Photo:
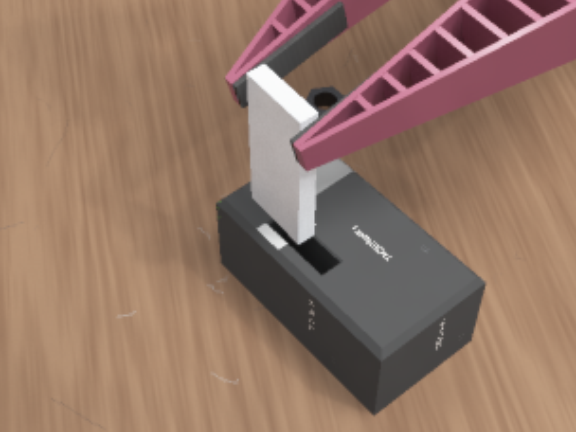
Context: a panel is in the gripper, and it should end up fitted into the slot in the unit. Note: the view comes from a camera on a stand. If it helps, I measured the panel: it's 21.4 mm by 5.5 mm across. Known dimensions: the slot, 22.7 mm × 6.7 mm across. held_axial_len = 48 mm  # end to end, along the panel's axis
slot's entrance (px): [303, 242]
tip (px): [282, 216]
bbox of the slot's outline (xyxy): [268, 211, 340, 274]
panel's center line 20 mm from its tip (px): [282, 168]
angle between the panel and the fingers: 75 degrees
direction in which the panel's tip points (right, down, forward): [0.03, 0.60, 0.80]
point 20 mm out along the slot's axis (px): [304, 195]
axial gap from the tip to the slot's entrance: 1.1 mm
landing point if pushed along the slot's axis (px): [282, 218]
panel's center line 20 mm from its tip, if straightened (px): [282, 168]

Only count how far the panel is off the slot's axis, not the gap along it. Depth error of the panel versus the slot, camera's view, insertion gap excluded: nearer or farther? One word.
farther

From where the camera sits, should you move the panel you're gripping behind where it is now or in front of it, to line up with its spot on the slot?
In front

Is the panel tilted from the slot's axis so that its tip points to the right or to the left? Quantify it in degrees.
0 degrees
